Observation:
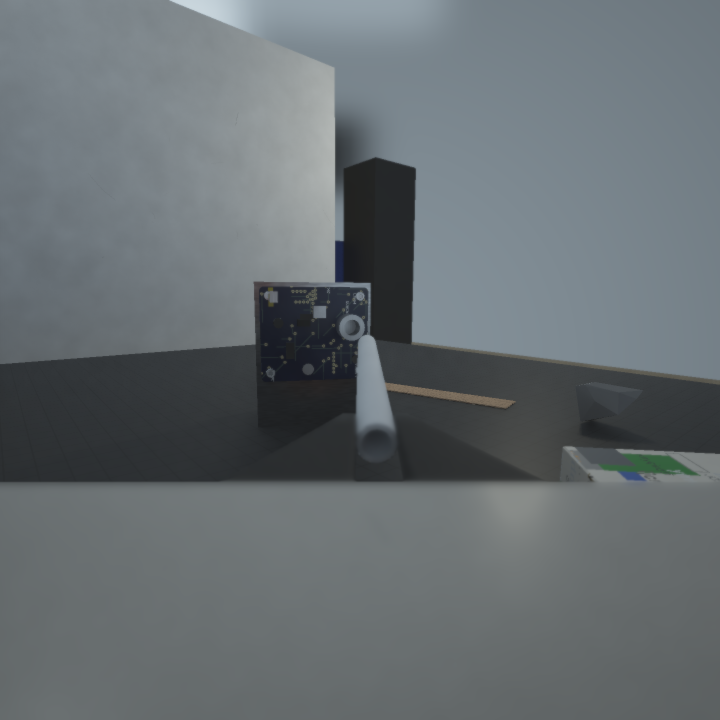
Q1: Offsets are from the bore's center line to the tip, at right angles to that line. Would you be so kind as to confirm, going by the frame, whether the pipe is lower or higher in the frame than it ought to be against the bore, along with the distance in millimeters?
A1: Lower, 5.5 mm

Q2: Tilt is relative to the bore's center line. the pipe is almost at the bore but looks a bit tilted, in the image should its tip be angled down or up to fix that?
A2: its tip should be angled down.

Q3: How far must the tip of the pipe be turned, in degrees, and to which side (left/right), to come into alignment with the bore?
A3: 13 degrees, left
